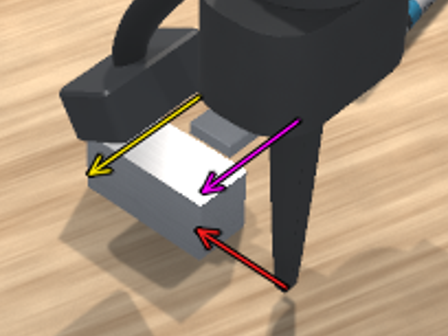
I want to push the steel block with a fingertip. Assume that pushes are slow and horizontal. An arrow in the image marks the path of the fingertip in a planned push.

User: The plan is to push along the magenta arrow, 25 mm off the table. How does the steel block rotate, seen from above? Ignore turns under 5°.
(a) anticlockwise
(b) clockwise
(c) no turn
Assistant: b
